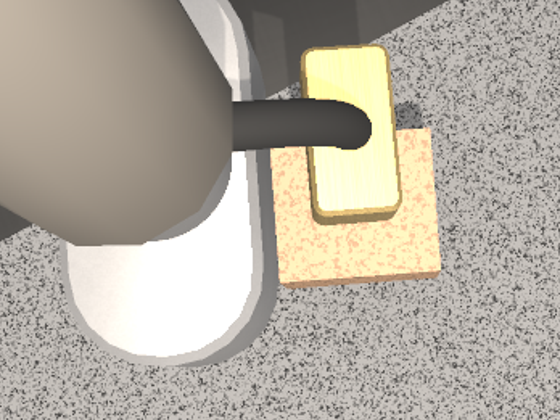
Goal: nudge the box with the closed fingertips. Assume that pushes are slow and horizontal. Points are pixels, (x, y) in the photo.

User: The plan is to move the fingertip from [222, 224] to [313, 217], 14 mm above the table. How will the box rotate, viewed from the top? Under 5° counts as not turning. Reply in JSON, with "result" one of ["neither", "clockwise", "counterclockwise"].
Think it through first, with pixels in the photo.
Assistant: In the photo, it goes mostly right.
The center of mass is at [356, 211].
The push's line passes through the center of mass.
Pushing right, through the center of mass, slides it with almost no turn.
Answer: {"result": "neither"}
